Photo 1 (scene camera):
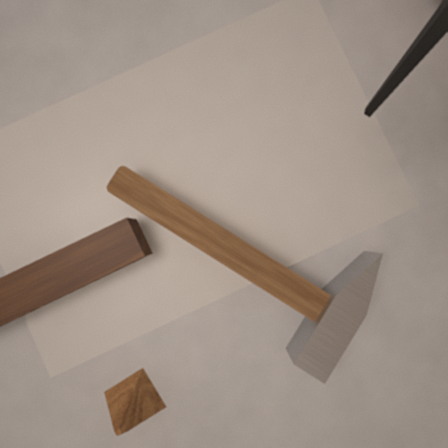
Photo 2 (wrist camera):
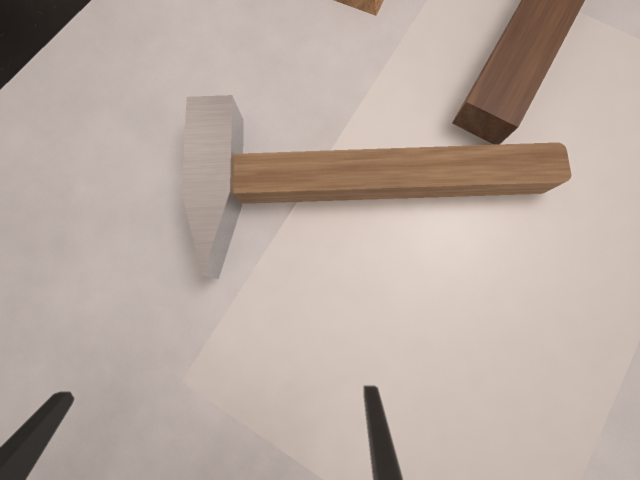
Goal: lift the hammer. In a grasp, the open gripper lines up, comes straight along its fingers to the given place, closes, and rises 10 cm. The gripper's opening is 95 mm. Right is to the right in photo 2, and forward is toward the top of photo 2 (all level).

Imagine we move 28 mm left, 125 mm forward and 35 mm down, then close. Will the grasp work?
No.
